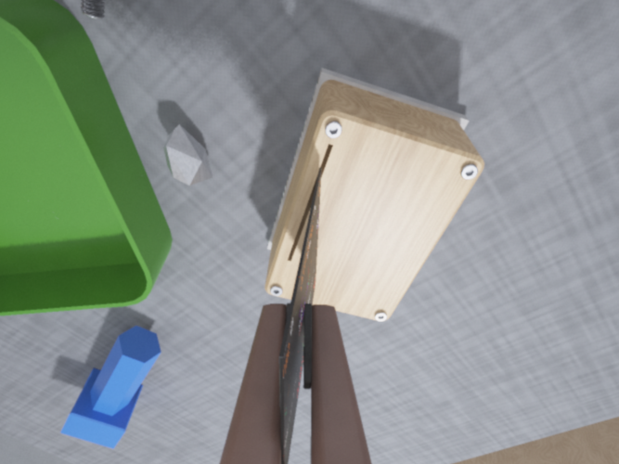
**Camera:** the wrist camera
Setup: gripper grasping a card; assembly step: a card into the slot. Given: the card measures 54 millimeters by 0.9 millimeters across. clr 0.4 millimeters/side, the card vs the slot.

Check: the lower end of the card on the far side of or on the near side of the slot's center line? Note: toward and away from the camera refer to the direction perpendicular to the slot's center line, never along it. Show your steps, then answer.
Tip at (317, 231), slot at (307, 208)
Gap along the axis ≈ 4.1 mm
Pushed straight in, it lands at (317, 225)
Its miss has a component of 16.3 px to the far side
Scale that way ≈ 2.14 px/mm
Offset = 16.3 / 2.14 = 7.6 mm
Final answer: Far side

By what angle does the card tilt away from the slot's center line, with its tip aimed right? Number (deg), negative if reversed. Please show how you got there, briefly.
Tip at (317, 231)
50 mm back along its center line: (301, 322)
If it were straight, that would be at (315, 325)
The difference has a component of 13.7 px left
At about 3.32 px/mm, that's 13.7 / 3.32 = 4.1 mm
Its back end leans asin(4.1 / 50) = 5° that way, so its tip points right
Final answer: 5

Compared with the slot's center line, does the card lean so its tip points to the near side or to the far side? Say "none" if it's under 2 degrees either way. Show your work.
If it were straight, the card would be seen about 35° from end-on
It's seen about 34° from end-on
Its back end leans 35 - 34 = 1° to the near side, so its tip points to the far side
Final answer: none

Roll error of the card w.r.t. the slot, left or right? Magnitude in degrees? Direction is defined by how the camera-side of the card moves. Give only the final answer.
15 degrees left

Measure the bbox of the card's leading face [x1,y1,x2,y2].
[313, 170, 321, 281]

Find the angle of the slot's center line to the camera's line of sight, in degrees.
32

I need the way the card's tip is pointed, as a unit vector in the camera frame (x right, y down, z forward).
[0.13, -0.62, 0.78]

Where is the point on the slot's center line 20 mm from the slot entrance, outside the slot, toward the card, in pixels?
(306, 238)
